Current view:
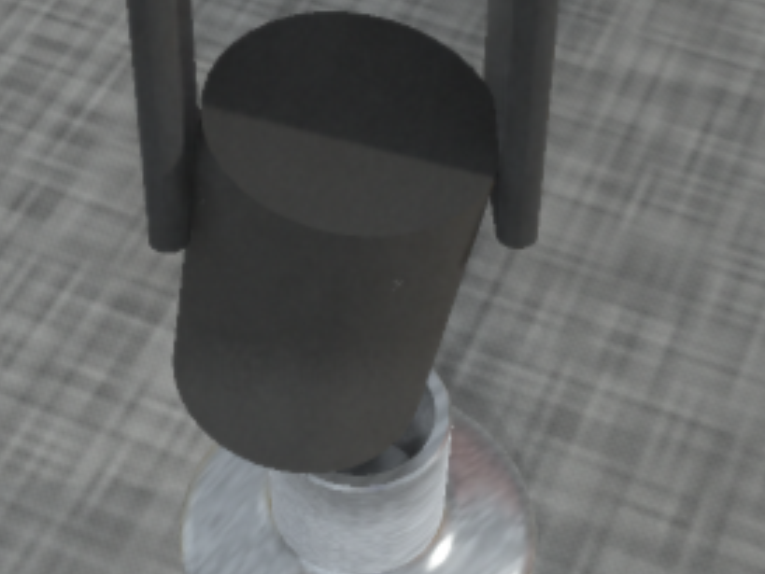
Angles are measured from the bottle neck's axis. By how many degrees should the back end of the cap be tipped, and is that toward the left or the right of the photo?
8°, toward the left.
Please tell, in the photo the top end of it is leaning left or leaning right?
right
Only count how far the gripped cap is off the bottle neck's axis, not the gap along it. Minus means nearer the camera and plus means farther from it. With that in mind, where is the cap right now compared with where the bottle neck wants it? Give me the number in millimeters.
-1.3 mm
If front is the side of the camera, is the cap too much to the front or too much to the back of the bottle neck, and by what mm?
Too much to the front, 1.3 mm.
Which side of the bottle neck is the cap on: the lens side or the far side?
the lens side
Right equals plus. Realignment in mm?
5.5 mm
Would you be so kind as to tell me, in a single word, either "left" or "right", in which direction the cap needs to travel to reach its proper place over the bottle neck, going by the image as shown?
right
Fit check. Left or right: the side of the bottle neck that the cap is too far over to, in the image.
Left
